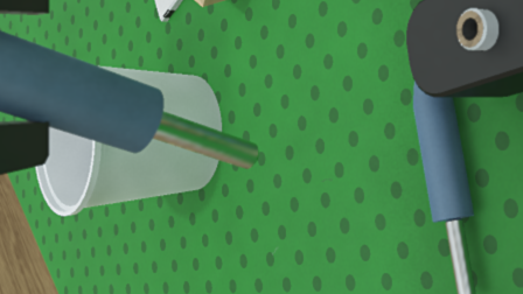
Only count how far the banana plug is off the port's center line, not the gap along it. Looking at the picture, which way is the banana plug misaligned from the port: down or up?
Down
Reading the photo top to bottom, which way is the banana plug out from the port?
Toward the bottom
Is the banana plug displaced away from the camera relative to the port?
No
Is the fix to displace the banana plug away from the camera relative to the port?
Yes
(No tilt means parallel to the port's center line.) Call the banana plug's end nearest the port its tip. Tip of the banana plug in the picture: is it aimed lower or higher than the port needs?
lower
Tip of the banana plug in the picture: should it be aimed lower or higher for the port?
higher
